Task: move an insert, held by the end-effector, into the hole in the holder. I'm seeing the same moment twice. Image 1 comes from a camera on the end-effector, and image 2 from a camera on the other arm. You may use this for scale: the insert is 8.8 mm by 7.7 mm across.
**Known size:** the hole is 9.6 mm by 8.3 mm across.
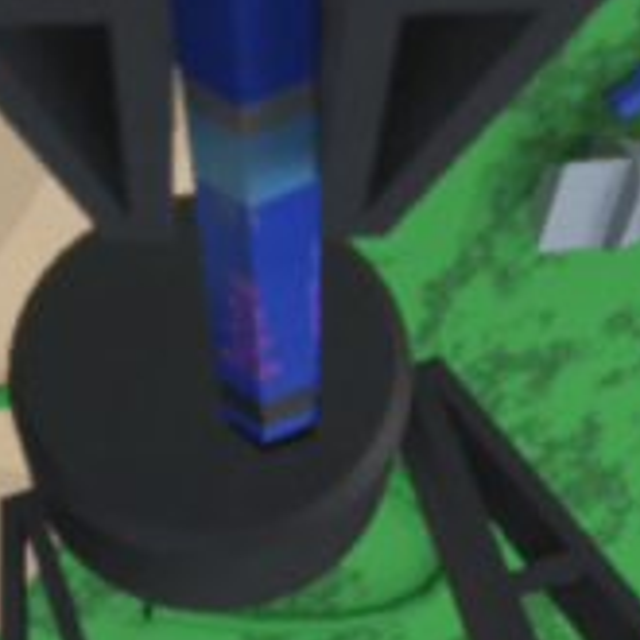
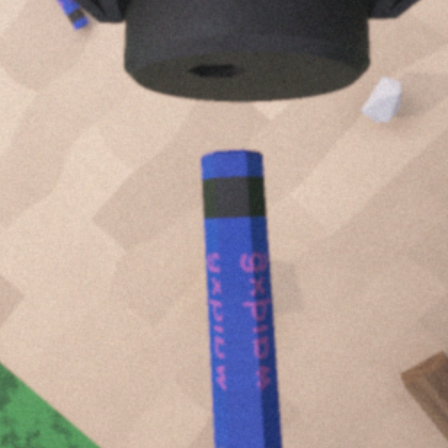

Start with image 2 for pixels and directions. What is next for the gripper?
Tilt the insert's rear end 3.4 degrees left, pivoting on its leading end. Twist it 3.9 degrees clockwise, as seen from its rear end. Shift the insert 2.1 mm left and 4.2 mm farther from the camera. Then slide it straight in.
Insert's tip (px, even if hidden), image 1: [270, 396]
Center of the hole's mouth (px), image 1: [272, 407]
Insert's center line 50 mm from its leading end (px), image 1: [251, 63]
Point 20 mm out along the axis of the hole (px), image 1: [280, 312]
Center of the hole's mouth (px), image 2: [217, 71]
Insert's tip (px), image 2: [231, 152]
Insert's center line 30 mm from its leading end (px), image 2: [244, 377]
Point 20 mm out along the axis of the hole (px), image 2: [216, 202]
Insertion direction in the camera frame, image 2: [0.02, -0.98, 0.19]
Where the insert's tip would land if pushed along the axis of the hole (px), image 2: [231, 64]
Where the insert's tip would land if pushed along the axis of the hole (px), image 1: [265, 452]
